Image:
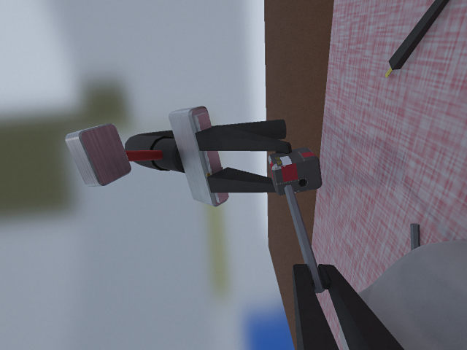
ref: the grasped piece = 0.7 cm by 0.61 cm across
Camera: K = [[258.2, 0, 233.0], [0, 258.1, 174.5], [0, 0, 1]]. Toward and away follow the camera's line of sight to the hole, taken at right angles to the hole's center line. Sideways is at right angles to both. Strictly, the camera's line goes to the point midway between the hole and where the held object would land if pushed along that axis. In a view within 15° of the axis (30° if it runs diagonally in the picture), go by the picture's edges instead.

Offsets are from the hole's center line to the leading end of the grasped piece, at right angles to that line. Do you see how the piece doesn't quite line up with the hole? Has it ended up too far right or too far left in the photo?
It's ended up too far left.
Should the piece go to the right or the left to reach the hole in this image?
The right
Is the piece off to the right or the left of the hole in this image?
The left
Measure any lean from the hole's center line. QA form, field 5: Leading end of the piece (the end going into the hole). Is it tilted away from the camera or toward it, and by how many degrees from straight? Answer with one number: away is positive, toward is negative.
-21°
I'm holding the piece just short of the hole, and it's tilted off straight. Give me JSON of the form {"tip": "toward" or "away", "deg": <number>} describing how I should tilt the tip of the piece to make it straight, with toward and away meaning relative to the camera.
{"tip": "away", "deg": 21}
